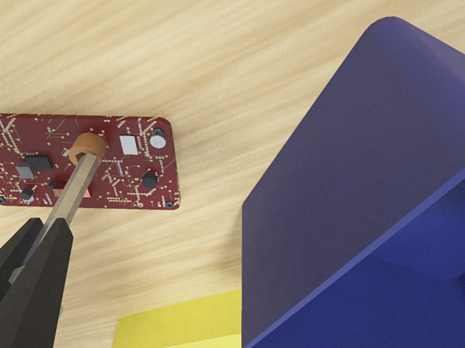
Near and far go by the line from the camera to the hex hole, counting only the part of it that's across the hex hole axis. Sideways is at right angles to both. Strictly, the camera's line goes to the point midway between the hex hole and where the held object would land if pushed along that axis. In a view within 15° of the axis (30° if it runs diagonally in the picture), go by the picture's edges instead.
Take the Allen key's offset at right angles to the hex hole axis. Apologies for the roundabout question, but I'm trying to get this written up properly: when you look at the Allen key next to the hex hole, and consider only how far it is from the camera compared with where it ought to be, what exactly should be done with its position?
Move it farther from the camera
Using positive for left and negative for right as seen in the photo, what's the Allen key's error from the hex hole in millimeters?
-2.5 mm
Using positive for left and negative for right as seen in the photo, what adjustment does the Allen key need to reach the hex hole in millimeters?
+2.5 mm
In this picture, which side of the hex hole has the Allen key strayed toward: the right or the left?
It has strayed toward the right.
